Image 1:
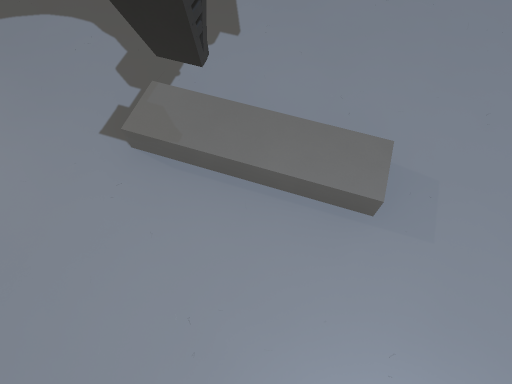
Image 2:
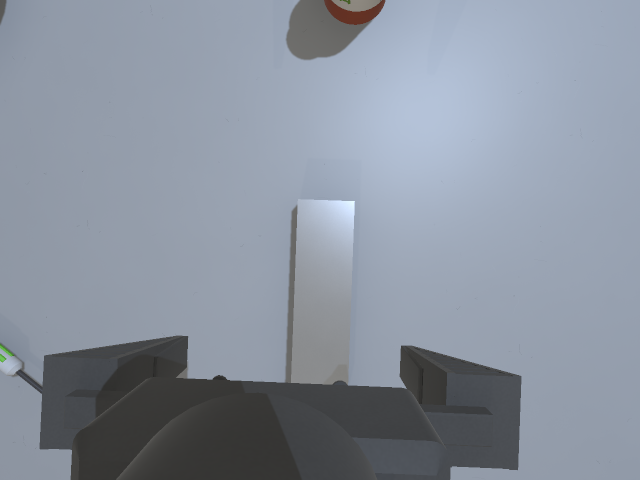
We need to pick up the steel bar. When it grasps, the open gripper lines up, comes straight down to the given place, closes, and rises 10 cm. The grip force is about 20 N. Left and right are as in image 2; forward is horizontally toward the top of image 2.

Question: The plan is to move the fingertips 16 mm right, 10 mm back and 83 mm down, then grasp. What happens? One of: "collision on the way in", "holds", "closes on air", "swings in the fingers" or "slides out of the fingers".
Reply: holds

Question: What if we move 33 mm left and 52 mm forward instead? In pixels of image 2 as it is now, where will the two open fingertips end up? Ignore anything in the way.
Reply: (114, 233) and (325, 242)

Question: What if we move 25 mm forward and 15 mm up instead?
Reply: (174, 300) and (407, 310)
